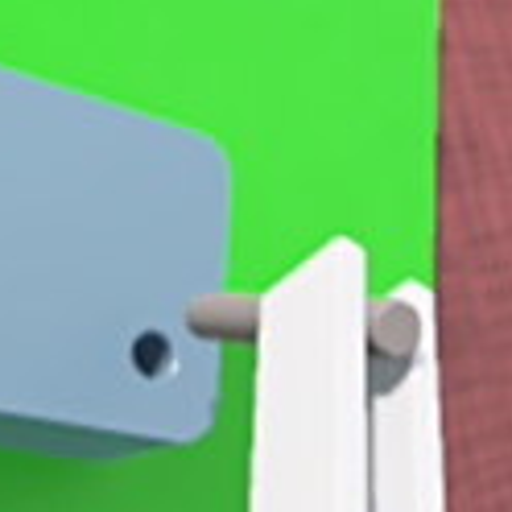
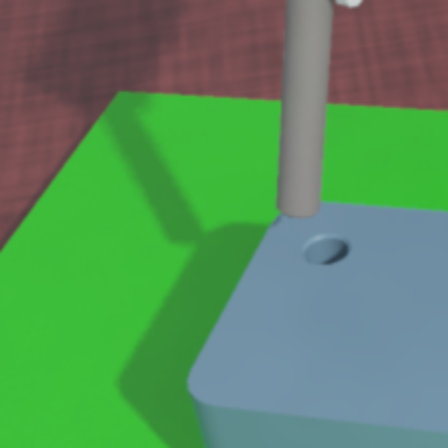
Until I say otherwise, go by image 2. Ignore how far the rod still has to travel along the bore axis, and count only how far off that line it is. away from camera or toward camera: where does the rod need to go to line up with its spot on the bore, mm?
away from camera, 2.8 mm

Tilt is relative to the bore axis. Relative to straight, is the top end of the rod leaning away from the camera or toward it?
It leans 10 degrees away from the camera.

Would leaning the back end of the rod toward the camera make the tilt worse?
No

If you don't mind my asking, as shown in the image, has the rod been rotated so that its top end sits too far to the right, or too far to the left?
Its top end sits 13° too far to the right.

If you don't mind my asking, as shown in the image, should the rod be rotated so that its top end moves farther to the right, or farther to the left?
Its top end should move 13° farther to the left.

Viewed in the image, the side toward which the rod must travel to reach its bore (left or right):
Right

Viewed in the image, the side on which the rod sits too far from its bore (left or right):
Left

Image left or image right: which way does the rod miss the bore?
Image left
